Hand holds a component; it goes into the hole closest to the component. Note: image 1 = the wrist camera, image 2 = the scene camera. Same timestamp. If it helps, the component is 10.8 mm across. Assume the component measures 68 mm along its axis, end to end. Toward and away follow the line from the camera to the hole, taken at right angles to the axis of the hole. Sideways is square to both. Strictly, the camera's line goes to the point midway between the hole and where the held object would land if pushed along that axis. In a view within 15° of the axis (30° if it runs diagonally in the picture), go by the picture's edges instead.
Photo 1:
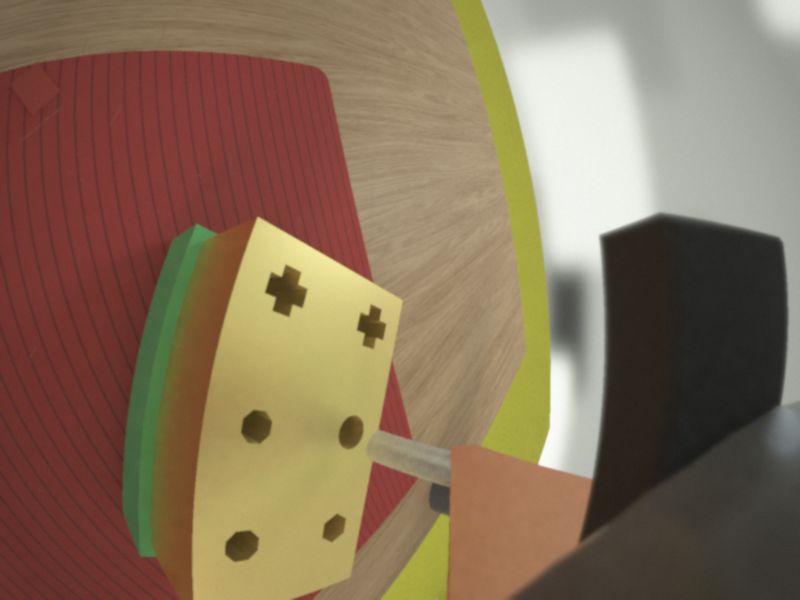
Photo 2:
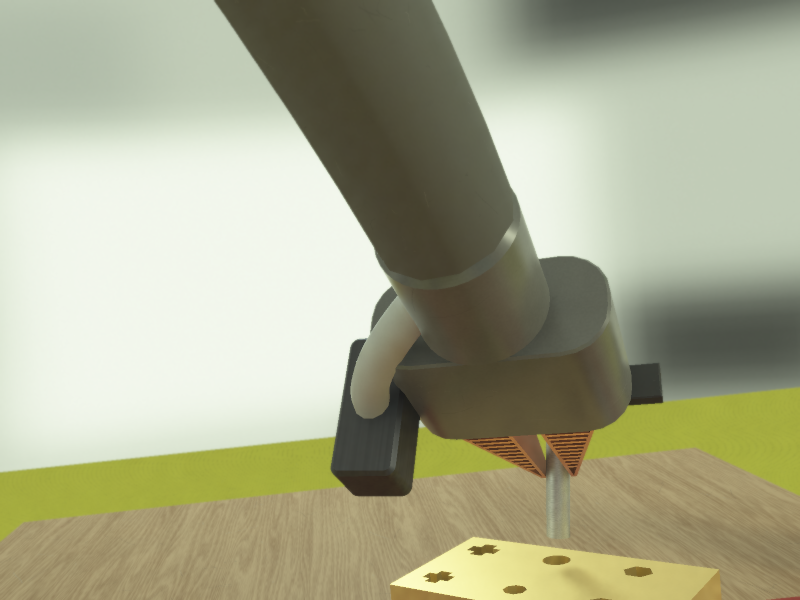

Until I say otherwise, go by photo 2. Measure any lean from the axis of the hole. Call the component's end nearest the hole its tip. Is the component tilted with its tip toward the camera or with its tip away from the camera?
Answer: It's tilted 3° with its tip toward the camera.
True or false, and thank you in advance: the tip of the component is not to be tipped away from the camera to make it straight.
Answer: False
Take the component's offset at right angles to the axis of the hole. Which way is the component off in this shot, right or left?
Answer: It's off to the right.
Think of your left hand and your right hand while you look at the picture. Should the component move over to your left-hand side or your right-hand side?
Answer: It should move over to the left-hand side.
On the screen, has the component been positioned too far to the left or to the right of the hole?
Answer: It has been positioned too far to the right.
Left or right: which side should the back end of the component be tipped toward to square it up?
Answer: Left
